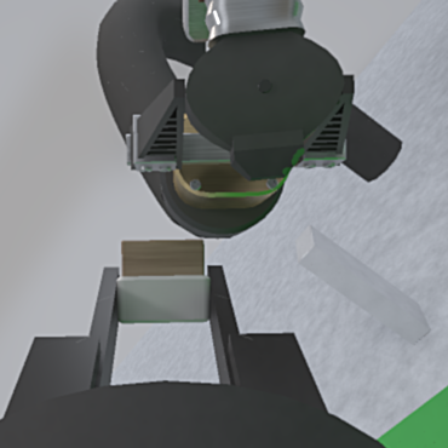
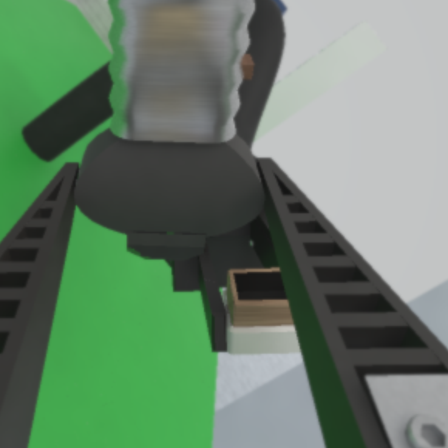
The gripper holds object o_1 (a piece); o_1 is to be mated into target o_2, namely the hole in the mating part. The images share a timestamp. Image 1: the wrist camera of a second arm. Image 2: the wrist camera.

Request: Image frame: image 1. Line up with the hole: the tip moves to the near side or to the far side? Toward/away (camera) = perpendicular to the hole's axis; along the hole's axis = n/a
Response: Near side

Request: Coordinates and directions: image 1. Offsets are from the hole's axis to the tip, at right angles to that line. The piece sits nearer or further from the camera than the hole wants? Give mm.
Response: Further, 5.7 mm.

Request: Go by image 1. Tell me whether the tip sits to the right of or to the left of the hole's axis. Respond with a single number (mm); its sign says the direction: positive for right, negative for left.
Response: 31.9

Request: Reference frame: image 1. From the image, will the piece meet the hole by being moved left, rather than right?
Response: Yes

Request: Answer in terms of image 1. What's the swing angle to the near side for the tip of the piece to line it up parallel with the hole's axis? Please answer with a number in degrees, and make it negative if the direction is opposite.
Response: 0.4

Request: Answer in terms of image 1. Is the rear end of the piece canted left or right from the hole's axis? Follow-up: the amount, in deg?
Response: Left, 4.2°

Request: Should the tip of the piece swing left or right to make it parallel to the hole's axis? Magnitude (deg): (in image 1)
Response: Left, 4.2°

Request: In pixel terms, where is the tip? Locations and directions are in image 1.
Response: [268, 178]

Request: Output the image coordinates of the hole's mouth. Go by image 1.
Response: [162, 241]

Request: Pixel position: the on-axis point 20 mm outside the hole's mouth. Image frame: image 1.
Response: [161, 174]

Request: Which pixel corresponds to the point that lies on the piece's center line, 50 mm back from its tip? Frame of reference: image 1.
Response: [253, 12]

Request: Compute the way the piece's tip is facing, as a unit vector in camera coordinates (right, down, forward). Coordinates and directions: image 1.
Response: [0.09, 1.00, 0.02]

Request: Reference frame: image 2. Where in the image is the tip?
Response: [164, 252]

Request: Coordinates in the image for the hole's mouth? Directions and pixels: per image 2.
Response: [269, 285]

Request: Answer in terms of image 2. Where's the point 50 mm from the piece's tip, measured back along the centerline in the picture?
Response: [174, 95]

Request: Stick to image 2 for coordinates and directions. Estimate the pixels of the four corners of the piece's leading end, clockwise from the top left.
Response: [145, 244], [182, 245], [183, 260], [144, 259]

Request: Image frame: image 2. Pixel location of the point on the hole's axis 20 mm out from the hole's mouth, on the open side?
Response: [276, 238]

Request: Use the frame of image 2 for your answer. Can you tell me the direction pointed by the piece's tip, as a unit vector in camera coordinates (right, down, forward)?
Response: [-0.04, 0.84, 0.54]

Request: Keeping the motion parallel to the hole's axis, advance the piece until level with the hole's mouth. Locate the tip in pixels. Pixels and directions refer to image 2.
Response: [165, 295]

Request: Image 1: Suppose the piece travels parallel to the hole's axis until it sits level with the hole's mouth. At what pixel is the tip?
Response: [268, 239]

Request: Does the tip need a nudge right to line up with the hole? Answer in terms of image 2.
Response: Yes

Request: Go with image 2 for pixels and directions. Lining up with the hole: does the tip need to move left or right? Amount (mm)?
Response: Right, 31.4 mm
